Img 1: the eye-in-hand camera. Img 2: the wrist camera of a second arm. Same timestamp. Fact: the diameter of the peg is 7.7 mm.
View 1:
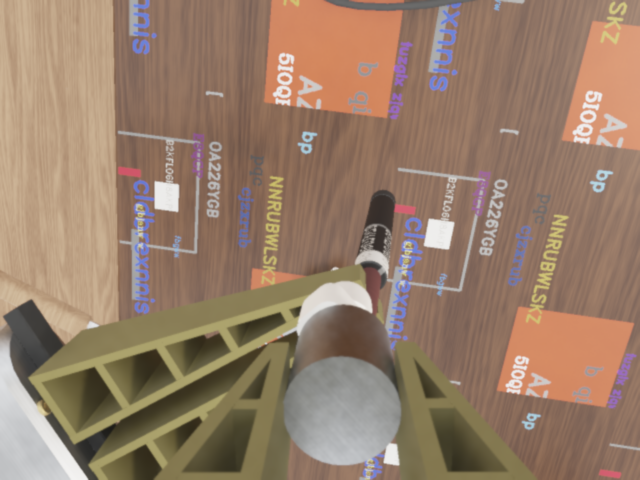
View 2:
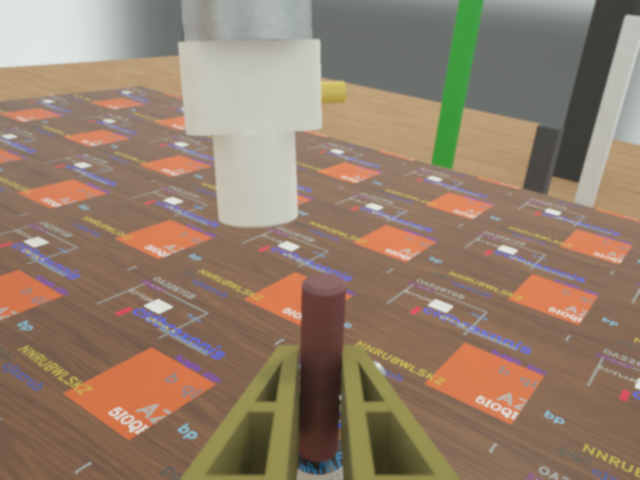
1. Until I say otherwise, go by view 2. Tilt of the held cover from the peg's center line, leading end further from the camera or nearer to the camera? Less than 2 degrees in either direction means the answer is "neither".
nearer
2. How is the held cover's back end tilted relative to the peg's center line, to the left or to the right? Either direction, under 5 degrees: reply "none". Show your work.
Leading end at x=258, y=218
30 mm back along its center line: x=248, y=27
If it were straight, that would be at x=256, y=28
The difference has a component of 9.8 px to the left
At about 6.7 px/mm, that's 9.8 / 6.7 = 1.5 mm
Its back end leans asin(1.5 / 30) = 3° that way, so its leading end points to the right
Final answer: none
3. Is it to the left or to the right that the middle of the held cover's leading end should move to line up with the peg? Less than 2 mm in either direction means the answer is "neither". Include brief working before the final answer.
Leading end at x=258, y=218, peg at x=324, y=280
Gap along the axis ≈ 10.0 mm
Pushed straight on, it lands at x=259, y=271
Its miss has a component of 65.3 px to the left
Scale that way ≈ 5.84 px/mm
Offset = 65.3 / 5.84 = 11.2 mm
Final answer: right
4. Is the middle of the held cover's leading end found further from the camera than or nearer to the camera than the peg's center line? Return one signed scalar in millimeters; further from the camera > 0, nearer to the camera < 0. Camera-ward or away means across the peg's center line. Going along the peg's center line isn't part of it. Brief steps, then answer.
View 2: leading end at x=258, y=218, peg at x=324, y=280
View 1: leading end at x=345, y=306, peg at x=360, y=328
Let g be the gap along the axis, d the offset away from view 2's camera, and s the offset to the right in view 2
s ≈ -11.2 mm
In view 2 it looks 10.0 mm out along the axis: 0.88 g + 0.47 d + 0.03 s = 10.0
In view 1 it looks -4.9 mm out along the axis: 0.46 g - 0.56 d + 0.69 s = -4.9
Solving: g = 10.0 mm, d = 3.2 mm
Final answer: 3.2
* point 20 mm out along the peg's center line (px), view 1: x=353, y=366
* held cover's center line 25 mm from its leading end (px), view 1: x=344, y=343
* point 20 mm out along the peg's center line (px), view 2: x=328, y=167
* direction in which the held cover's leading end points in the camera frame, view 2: [0.02, 0.96, 0.28]
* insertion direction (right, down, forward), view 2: [-0.03, 0.91, 0.41]
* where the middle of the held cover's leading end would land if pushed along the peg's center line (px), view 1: x=349, y=290
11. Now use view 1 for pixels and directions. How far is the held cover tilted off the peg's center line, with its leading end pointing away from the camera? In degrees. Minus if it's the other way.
7
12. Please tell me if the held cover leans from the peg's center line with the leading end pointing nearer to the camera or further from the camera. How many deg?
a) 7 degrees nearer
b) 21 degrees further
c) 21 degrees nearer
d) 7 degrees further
d
